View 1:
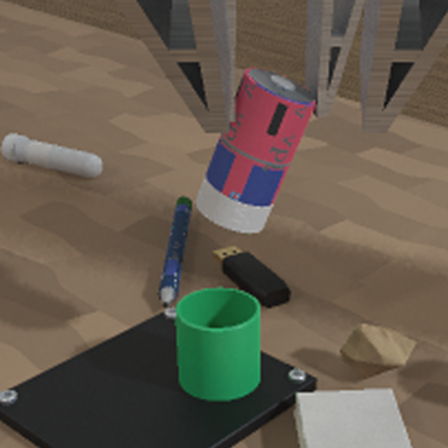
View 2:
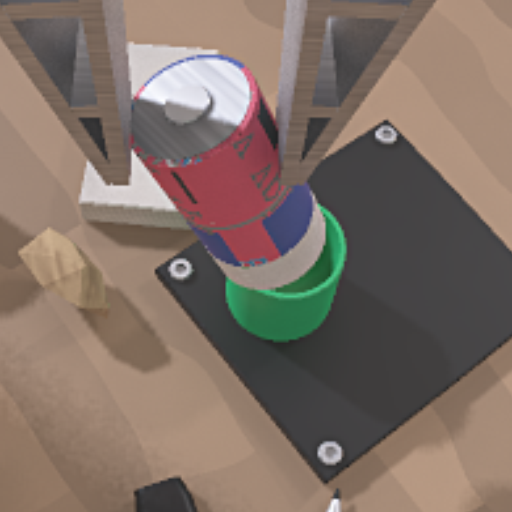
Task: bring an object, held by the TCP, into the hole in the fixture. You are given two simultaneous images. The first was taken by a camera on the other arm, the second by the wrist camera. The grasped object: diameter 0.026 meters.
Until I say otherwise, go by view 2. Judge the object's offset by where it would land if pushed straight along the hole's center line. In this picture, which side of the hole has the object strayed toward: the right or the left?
It has strayed toward the left.
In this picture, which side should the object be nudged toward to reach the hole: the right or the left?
It should be nudged toward the right.
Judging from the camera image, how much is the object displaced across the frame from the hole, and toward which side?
4.3 mm toward the left
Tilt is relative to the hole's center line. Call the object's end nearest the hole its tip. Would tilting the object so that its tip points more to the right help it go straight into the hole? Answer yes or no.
no
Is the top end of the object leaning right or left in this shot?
Left.
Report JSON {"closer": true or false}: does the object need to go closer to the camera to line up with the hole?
{"closer": false}
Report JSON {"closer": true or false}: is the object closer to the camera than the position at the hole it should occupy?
{"closer": true}
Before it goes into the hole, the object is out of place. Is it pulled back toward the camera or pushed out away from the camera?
Pulled back
